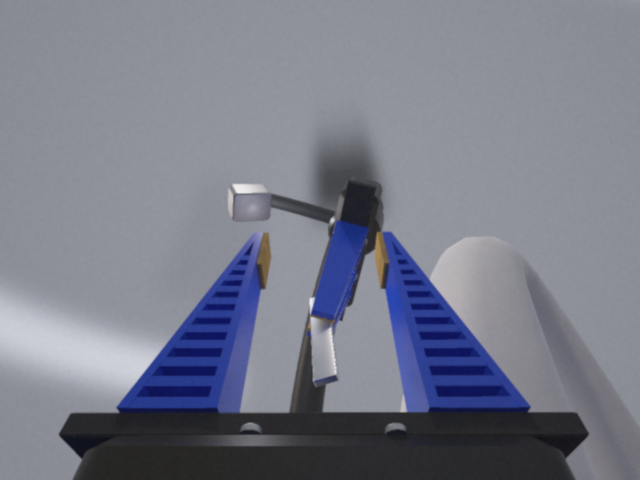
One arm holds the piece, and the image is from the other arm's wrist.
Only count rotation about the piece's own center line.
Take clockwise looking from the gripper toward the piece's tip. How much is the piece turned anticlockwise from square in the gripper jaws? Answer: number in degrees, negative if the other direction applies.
-27

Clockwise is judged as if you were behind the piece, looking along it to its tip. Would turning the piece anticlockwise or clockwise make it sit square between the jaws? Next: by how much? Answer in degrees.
anticlockwise, 27°

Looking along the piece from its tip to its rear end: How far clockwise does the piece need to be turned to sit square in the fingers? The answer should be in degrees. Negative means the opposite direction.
27

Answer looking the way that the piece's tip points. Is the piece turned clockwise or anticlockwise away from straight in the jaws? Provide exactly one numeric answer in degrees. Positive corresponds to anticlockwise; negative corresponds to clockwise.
-27
